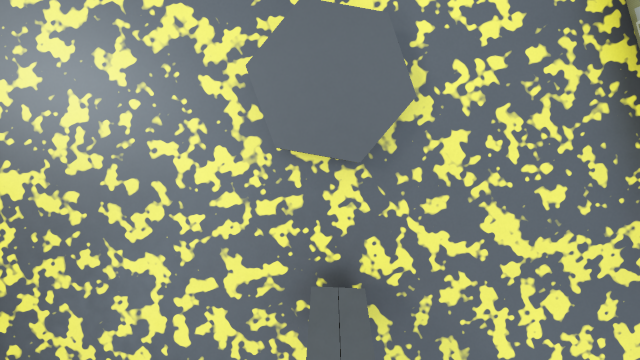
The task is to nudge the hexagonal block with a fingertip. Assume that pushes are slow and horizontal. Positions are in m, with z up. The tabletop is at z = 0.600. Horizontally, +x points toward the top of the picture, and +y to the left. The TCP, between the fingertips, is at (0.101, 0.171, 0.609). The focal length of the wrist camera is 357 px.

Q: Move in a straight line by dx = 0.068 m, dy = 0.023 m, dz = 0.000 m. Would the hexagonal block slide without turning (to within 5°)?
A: No
